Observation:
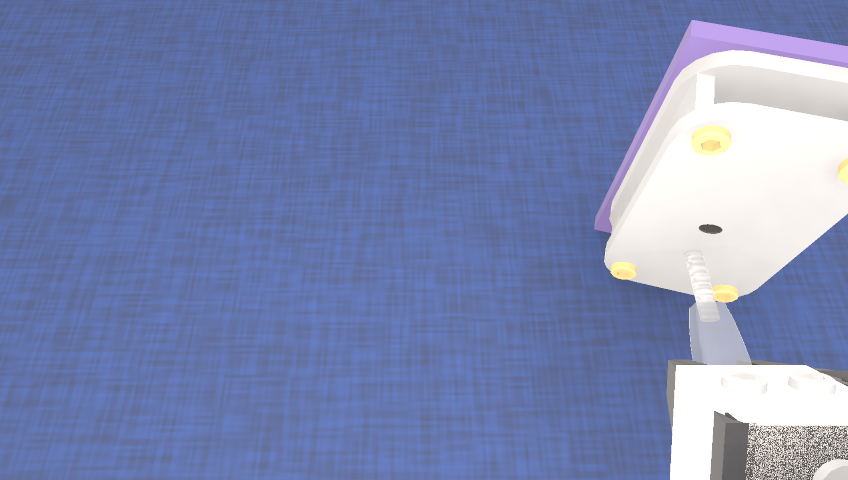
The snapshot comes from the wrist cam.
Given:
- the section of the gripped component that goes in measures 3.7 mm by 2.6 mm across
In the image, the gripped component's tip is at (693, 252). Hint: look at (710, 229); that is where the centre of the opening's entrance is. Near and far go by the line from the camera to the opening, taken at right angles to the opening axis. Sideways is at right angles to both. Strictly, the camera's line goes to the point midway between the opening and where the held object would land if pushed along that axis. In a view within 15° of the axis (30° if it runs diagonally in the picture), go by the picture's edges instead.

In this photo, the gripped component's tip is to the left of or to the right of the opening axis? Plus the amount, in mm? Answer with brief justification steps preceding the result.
Tip at (693, 252), opening at (710, 229)
Gap along the axis ≈ 2.6 mm
Pushed straight in, it lands at (693, 241)
Its miss has a component of 16.2 px to the left
Scale that way ≈ 5.32 px/mm
Offset = 16.2 / 5.32 = 3.0 mm
So: 3.0 mm left

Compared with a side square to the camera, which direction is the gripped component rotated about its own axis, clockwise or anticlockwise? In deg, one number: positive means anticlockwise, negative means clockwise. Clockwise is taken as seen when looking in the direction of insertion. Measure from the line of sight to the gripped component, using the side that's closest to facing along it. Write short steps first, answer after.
Across its tip, its midline runs from (684, 252) to (701, 252)
Square to the camera, that would run from (683, 254) to (702, 250)
So it's rolled about 28° clockwise
So: -28

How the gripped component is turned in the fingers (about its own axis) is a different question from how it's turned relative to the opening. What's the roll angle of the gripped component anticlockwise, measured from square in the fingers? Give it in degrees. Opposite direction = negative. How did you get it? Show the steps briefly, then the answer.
Across its tip, its midline runs from (684, 252) to (701, 252)
Square in the fingers, that would run from (684, 252) to (701, 252)
So it's rolled about 0°
So: 0

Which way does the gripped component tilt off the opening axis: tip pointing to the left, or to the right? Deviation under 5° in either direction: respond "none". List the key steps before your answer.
Tip at (693, 252)
20 mm back along its center line: (716, 343)
If it were straight, that would be at (688, 340)
The difference has a component of 27.6 px to the right
At about 5.73 px/mm, that's 27.6 / 5.73 = 4.8 mm
Its back end leans asin(4.8 / 20) = 14° that way, so its tip points to the left
So: left

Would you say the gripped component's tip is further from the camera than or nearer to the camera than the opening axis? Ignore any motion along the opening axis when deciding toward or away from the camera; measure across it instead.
further

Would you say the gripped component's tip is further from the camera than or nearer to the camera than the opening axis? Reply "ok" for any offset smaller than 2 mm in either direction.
further

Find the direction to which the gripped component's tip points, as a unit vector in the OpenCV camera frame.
[0.00, -0.87, 0.49]
